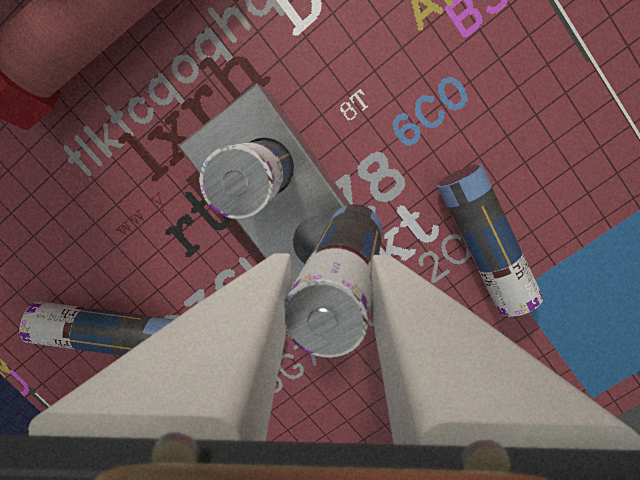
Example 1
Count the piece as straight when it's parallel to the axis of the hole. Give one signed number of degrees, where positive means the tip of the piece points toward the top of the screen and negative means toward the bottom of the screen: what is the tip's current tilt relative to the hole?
5

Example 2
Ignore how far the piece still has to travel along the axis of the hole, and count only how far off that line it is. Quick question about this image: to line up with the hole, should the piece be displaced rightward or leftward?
It should be displaced leftward.

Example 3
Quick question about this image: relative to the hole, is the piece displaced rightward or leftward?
It's displaced rightward.

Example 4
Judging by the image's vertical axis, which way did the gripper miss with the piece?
Up

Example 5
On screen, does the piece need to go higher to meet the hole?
No

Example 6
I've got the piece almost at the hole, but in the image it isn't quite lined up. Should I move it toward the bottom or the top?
bottom

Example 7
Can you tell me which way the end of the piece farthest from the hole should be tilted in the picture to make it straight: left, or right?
Right
